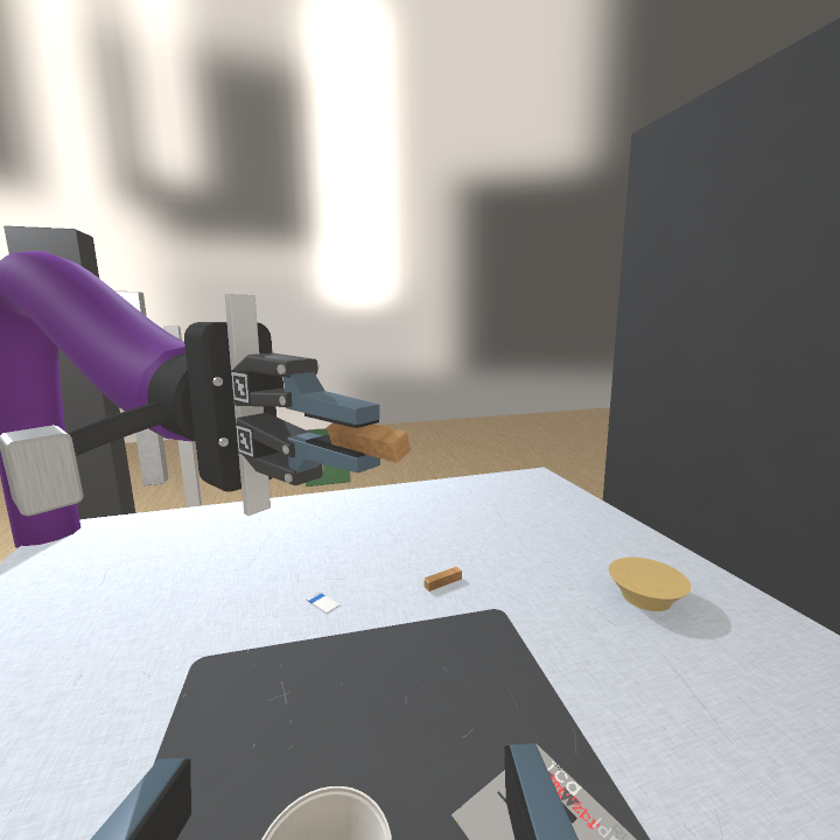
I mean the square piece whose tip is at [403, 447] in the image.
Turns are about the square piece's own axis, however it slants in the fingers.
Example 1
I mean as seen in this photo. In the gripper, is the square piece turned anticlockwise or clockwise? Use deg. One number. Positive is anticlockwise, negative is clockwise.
20
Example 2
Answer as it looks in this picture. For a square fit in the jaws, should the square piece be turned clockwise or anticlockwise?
Clockwise
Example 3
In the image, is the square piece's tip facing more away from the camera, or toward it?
Toward
